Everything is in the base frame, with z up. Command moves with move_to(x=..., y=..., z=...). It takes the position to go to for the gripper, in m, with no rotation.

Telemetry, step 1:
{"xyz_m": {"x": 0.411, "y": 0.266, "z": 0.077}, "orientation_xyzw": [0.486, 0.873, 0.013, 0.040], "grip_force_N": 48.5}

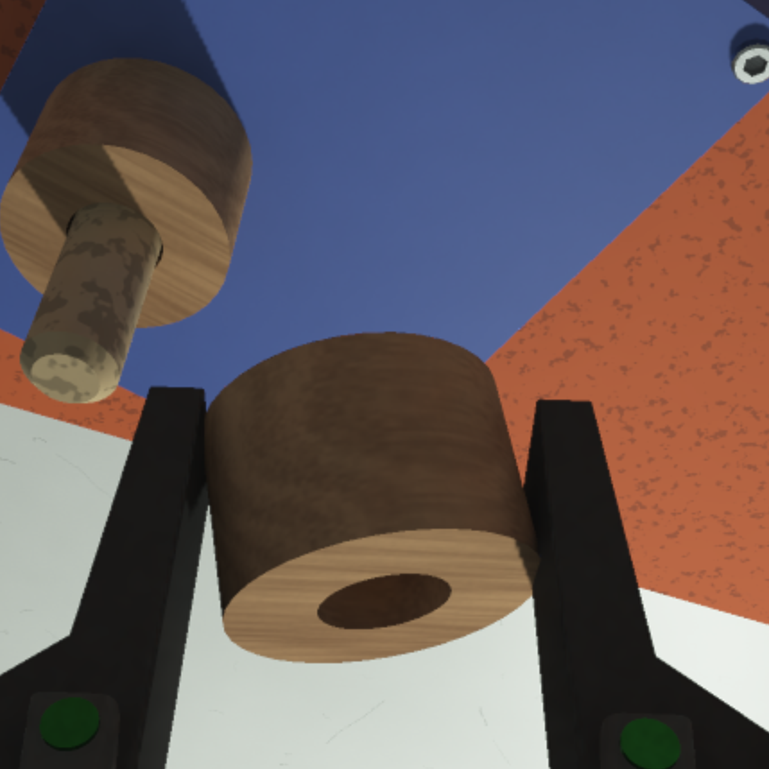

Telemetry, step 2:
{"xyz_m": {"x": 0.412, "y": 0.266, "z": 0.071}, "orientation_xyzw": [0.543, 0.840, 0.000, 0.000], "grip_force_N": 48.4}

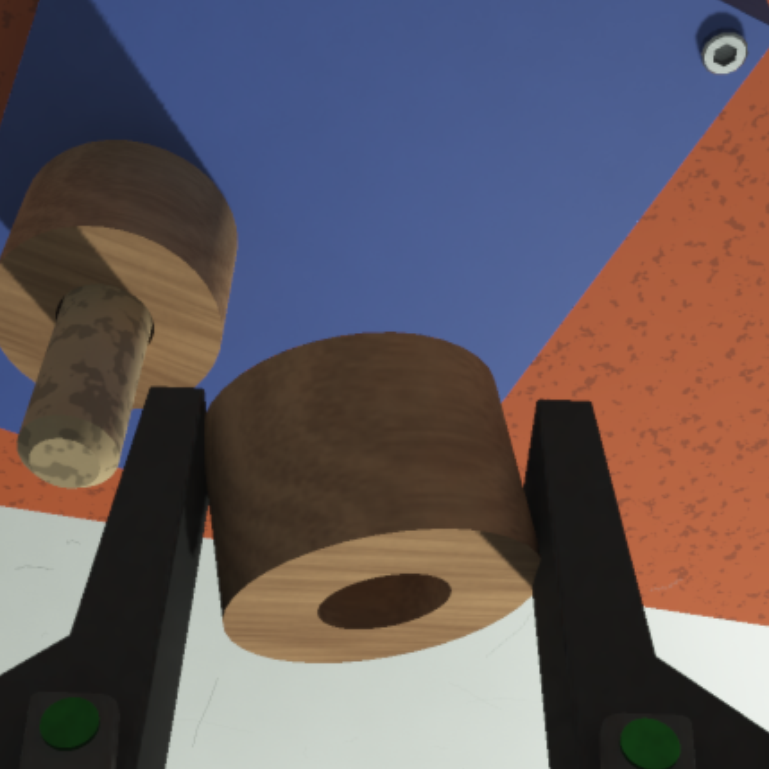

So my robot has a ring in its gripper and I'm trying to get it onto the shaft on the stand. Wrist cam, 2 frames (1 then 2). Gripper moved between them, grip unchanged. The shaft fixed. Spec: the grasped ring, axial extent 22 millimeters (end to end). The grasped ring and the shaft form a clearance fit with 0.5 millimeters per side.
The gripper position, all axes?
{"x": 0.412, "y": 0.266, "z": 0.071}
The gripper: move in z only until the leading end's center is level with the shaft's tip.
move_to(x=0.412, y=0.266, z=0.064)
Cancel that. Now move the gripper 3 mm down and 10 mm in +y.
move_to(x=0.412, y=0.276, z=0.068)
